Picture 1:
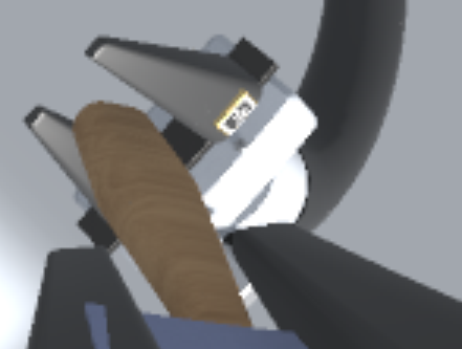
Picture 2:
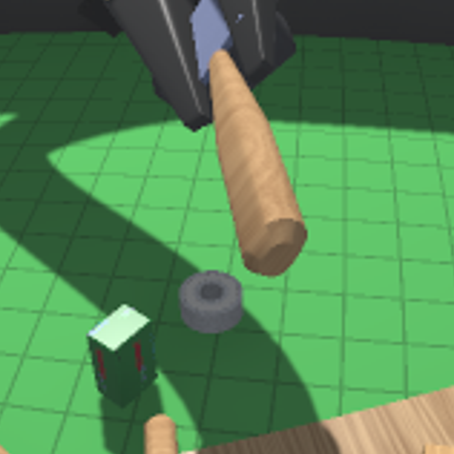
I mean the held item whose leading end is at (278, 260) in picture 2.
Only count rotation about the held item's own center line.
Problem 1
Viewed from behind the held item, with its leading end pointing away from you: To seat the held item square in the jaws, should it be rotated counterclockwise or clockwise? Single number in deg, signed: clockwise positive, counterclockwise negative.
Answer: -16
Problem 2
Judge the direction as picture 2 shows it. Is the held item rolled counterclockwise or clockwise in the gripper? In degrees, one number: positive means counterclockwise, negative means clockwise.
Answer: 16
